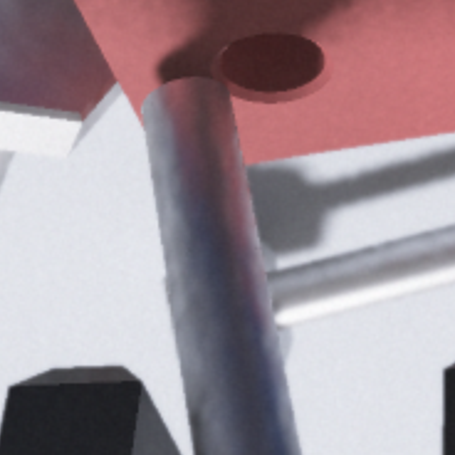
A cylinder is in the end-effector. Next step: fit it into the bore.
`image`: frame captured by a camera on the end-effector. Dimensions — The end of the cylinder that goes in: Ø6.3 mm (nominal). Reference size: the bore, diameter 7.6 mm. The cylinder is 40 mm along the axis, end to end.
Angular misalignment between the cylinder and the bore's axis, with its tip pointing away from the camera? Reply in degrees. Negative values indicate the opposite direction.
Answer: 2
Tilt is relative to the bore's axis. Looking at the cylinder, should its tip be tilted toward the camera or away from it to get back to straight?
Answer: toward
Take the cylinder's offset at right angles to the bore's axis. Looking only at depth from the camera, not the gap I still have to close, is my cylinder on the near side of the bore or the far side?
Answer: It's on the far side.
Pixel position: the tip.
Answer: (186, 104)
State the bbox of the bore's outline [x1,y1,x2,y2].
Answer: [220, 38, 325, 98]
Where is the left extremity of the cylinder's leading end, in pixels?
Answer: (141, 110)
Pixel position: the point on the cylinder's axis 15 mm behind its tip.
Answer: (218, 289)
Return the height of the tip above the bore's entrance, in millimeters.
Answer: 1.9
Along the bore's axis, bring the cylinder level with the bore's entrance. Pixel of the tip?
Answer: (187, 82)
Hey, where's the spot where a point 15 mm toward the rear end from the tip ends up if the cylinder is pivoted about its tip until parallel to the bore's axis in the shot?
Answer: (179, 296)
